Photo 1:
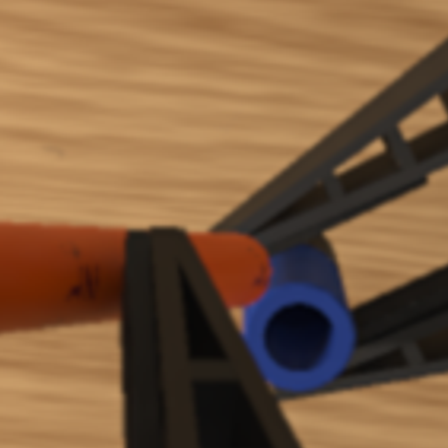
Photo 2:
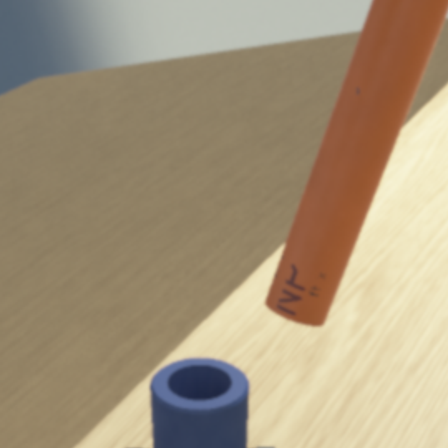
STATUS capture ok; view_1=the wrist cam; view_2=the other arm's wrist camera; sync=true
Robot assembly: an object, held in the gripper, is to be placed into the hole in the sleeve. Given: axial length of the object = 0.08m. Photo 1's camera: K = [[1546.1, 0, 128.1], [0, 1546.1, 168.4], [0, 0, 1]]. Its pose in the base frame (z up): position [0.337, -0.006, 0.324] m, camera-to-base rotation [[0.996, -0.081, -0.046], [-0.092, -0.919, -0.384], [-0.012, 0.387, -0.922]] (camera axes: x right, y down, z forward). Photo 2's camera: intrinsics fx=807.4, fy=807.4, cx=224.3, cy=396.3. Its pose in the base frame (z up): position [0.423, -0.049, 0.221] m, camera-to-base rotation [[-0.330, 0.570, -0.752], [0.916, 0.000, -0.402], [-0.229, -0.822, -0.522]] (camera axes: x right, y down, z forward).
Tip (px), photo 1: [235, 271]
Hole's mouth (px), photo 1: [299, 337]
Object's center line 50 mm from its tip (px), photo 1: [57, 275]
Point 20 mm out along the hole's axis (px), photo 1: [305, 390]
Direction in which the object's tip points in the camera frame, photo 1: [0.34, 0.05, 0.94]
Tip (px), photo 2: [294, 312]
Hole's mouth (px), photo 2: [199, 382]
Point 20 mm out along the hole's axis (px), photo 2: [198, 233]
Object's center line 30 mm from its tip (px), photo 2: [389, 61]
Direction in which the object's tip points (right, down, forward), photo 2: [-0.31, 0.86, 0.40]
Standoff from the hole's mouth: 0.009 m
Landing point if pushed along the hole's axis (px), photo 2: [290, 371]
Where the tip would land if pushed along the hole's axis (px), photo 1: [235, 253]

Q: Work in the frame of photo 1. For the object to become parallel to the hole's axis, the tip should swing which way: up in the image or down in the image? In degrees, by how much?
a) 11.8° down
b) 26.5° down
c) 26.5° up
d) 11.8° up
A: d

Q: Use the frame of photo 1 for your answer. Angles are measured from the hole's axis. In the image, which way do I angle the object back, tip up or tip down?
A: Tip up

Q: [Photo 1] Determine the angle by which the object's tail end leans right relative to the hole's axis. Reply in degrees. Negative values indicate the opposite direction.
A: -15.4

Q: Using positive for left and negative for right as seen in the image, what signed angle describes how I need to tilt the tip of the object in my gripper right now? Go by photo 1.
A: 15.4°

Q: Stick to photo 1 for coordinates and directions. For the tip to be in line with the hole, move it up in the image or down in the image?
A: Down

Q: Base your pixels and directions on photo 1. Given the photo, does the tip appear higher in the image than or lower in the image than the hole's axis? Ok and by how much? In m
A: Higher, 0.010 m
